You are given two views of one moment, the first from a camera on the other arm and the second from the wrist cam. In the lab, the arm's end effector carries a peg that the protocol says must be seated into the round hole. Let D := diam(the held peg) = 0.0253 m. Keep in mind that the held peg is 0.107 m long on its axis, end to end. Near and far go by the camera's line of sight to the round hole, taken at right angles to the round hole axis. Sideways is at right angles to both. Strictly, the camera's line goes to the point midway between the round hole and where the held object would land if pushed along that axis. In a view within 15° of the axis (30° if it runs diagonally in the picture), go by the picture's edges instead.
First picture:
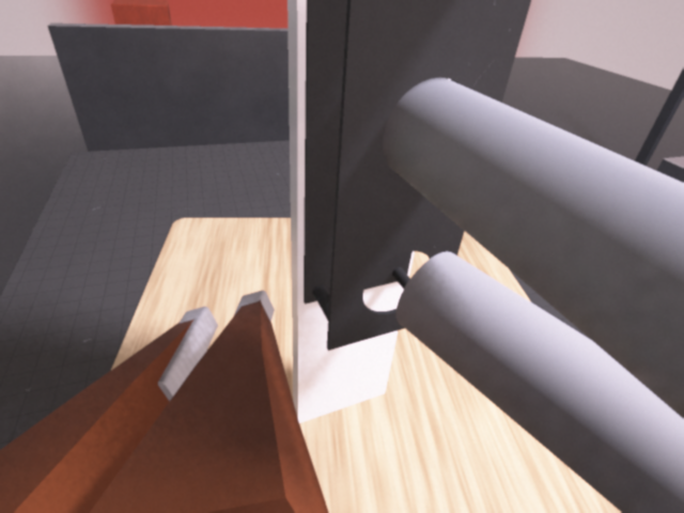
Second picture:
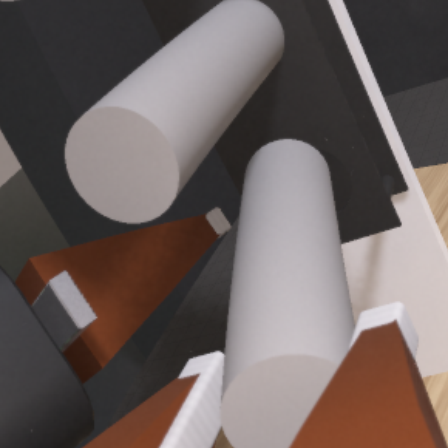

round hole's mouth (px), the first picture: (399, 284)
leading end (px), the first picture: (427, 290)
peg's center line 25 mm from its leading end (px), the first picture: (502, 345)
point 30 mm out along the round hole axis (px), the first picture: (453, 352)
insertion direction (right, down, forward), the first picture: [-0.39, -0.57, 0.72]
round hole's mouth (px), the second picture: (311, 185)
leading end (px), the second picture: (287, 180)
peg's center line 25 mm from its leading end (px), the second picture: (287, 215)
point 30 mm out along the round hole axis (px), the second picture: (289, 235)
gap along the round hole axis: 14.2 mm
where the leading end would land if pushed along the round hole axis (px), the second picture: (298, 159)
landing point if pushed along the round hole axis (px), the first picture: (403, 261)
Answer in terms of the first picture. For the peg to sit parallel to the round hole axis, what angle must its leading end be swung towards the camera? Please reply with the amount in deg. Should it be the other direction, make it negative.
-9
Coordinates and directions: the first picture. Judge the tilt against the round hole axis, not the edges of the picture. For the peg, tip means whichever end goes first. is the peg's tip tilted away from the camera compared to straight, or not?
no
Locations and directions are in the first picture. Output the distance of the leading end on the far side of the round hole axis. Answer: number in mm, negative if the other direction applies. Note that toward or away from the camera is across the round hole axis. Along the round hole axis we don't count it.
-7.6
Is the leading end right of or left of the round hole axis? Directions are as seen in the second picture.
left
